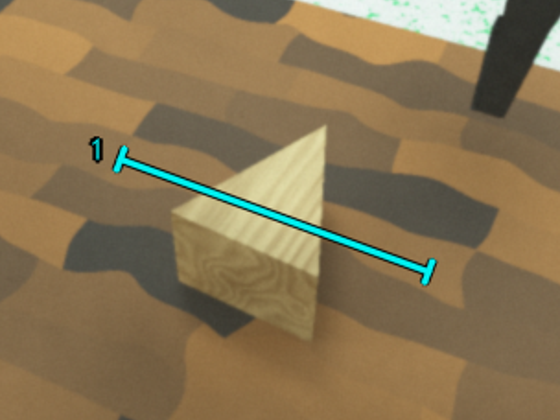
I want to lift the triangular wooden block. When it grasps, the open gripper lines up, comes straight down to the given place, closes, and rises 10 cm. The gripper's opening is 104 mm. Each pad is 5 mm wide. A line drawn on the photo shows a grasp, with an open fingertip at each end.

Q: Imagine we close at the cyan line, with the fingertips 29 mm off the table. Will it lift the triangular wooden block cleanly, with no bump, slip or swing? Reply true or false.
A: true
